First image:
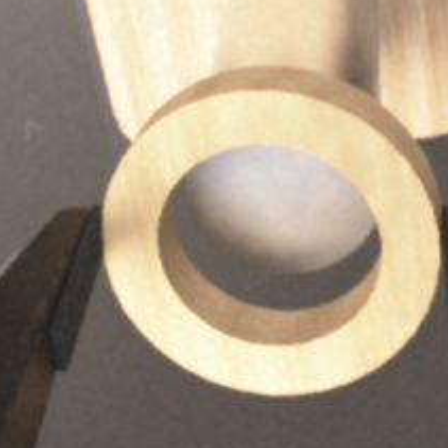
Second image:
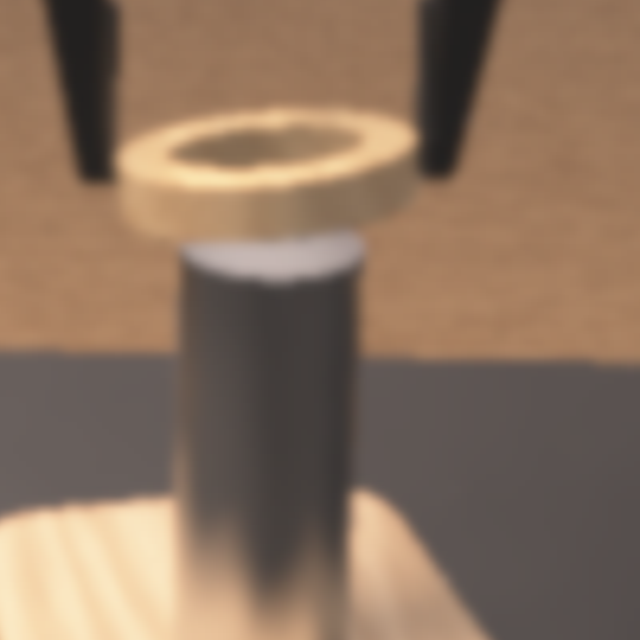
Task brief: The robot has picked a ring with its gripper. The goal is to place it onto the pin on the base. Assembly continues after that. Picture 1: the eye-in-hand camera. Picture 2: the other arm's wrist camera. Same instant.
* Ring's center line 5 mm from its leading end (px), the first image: (272, 237)
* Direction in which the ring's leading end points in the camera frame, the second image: [0.08, 0.99, 0.14]
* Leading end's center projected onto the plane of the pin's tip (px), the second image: (269, 243)
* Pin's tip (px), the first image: (284, 191)
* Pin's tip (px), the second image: (271, 244)
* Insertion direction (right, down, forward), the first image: [0.00, -0.38, 0.92]
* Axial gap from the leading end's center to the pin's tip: 6 mm
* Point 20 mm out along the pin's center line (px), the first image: (273, 293)
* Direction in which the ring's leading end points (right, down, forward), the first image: [0.09, -0.30, 0.95]

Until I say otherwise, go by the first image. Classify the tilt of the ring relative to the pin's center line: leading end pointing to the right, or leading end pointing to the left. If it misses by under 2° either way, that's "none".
Right
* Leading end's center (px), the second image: (270, 202)
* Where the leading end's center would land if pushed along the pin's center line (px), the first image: (281, 189)
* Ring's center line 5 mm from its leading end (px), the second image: (267, 164)
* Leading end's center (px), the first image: (279, 215)
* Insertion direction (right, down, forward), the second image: [-0.03, 0.98, 0.21]

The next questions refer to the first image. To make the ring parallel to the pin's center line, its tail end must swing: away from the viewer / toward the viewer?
Away

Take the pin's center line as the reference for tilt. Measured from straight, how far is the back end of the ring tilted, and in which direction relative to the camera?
4.2°, toward the camera
